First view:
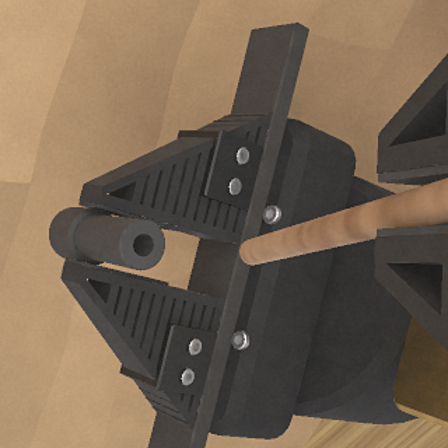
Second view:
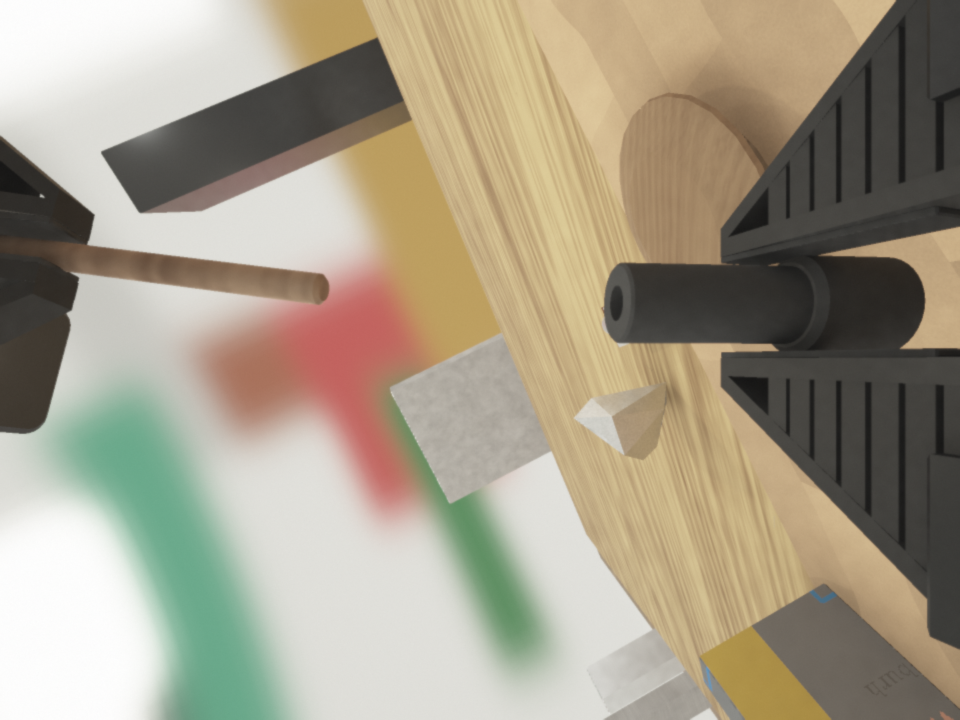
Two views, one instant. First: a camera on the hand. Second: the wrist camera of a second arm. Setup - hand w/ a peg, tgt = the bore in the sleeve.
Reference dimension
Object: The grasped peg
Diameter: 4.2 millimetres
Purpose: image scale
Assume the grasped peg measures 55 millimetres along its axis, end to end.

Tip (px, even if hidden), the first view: [250, 252]
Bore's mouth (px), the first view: [143, 245]
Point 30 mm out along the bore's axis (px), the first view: [224, 258]
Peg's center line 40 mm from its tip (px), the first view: [403, 212]
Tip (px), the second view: [324, 289]
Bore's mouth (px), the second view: [616, 303]
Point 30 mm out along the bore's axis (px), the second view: [393, 300]
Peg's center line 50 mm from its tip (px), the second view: [6, 249]
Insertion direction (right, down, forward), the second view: [0.99, 0.00, 0.10]
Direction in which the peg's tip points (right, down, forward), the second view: [0.98, 0.14, -0.15]
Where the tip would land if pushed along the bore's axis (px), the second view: [611, 293]
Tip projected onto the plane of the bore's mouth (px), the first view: [138, 236]

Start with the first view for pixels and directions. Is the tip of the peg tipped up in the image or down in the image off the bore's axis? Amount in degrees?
Down, 9°

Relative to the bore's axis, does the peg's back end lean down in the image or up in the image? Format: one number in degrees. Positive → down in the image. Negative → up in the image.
-9

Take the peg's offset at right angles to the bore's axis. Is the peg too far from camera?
No

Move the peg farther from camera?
Yes

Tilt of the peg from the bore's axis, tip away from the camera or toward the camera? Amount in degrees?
Away, 14°

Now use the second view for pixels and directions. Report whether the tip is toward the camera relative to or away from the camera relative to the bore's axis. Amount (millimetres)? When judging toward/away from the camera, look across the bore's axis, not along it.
Away, 1.9 mm
